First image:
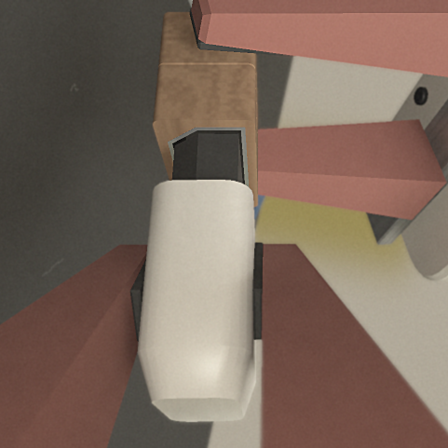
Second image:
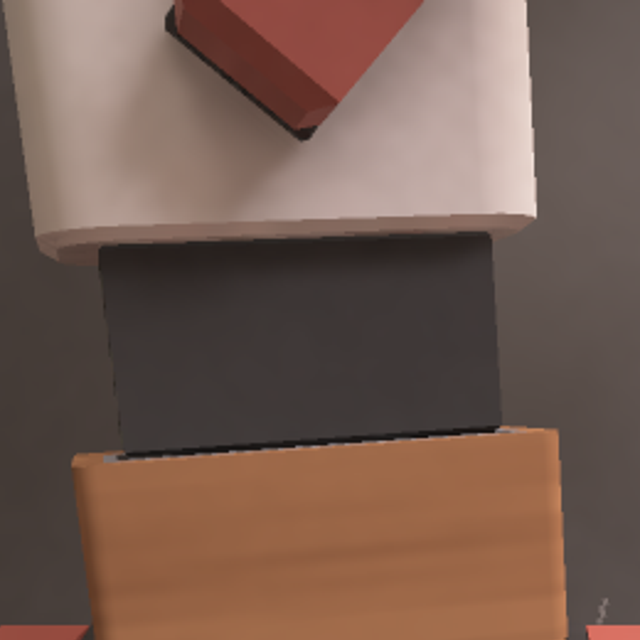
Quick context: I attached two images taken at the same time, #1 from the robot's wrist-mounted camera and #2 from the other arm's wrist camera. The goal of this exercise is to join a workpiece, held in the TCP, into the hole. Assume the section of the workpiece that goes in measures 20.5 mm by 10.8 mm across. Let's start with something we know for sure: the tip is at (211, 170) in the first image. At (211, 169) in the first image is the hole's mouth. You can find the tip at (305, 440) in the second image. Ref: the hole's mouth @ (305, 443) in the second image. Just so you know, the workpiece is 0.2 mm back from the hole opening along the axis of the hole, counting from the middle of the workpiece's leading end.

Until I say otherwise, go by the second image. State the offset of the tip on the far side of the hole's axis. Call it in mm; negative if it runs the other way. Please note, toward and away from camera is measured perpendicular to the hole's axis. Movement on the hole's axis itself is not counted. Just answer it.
0.0
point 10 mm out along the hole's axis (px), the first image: (209, 218)
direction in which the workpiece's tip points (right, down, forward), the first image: [-0.02, -0.92, 0.40]
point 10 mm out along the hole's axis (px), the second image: (288, 259)
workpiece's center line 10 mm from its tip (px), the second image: (288, 257)
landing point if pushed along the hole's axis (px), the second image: (305, 443)
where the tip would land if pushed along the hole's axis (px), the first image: (211, 169)
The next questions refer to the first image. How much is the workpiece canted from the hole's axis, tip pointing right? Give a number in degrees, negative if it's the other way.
0.0
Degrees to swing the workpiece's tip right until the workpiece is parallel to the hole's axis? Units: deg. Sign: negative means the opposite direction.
0.0
